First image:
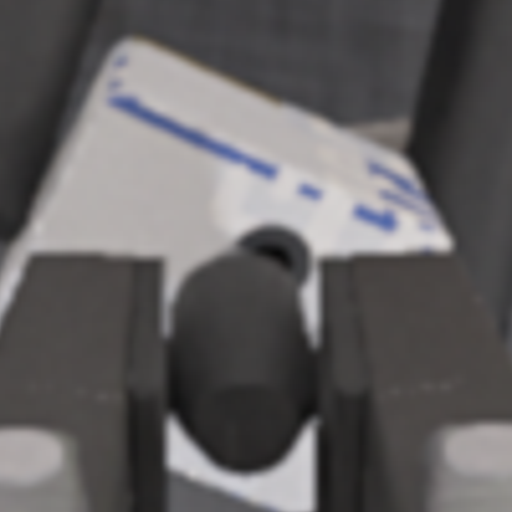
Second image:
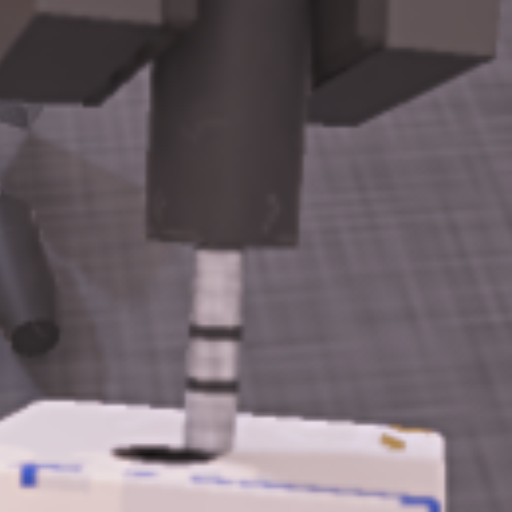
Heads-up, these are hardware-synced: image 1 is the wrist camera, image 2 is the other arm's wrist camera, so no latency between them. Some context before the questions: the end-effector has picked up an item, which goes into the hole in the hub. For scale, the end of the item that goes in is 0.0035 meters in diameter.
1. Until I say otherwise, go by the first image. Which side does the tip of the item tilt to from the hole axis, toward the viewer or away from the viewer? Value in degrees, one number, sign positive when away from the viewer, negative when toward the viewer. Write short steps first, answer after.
If it were straight, the item would be seen about 17° from end-on
It's seen about 17° from end-on
Its tail end leans 17 - 17 = 0°
=> 0
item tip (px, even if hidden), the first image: (233, 263)
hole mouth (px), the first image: (270, 263)
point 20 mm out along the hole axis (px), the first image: (282, 341)
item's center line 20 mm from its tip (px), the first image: (239, 341)
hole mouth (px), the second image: (163, 455)
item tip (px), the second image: (208, 453)
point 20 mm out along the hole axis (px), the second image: (179, 148)
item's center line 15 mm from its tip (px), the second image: (221, 227)
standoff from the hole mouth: 0.2 mm
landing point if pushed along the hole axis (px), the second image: (208, 455)
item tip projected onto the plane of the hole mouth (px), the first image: (233, 263)
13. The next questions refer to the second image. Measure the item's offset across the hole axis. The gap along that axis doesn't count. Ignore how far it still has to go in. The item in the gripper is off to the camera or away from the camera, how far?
Away from the camera, 0.9 mm.
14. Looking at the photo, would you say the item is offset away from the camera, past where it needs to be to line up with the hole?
Yes
